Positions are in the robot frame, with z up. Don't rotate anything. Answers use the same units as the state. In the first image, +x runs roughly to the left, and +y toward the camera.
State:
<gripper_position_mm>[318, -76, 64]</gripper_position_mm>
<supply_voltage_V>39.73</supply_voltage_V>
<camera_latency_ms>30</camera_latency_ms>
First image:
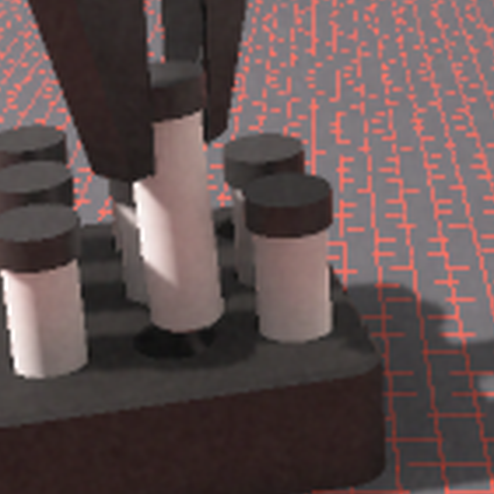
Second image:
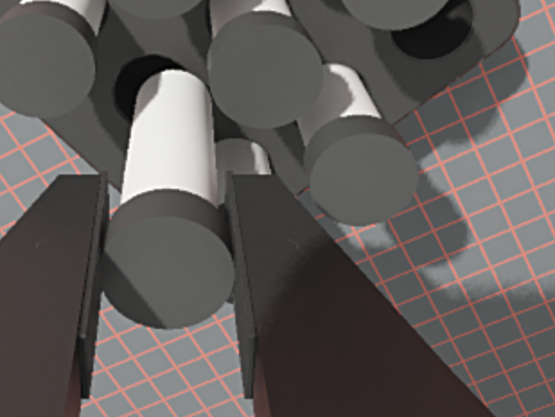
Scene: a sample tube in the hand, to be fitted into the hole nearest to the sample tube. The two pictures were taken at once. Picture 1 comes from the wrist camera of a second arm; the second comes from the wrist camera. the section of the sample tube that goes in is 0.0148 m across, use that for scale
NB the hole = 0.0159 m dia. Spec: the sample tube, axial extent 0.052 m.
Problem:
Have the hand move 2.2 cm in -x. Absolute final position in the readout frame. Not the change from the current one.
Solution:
[296, -76, 64]

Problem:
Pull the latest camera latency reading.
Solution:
30 ms
